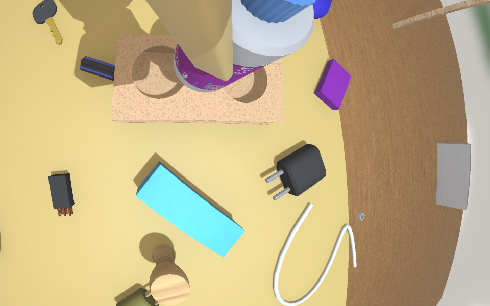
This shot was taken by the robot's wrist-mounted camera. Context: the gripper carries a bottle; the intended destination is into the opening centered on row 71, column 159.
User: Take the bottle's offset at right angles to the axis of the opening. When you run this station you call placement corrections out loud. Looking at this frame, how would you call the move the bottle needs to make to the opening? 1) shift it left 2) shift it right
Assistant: 1
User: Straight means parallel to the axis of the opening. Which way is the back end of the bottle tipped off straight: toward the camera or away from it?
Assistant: The back end is tipped toward the camera.
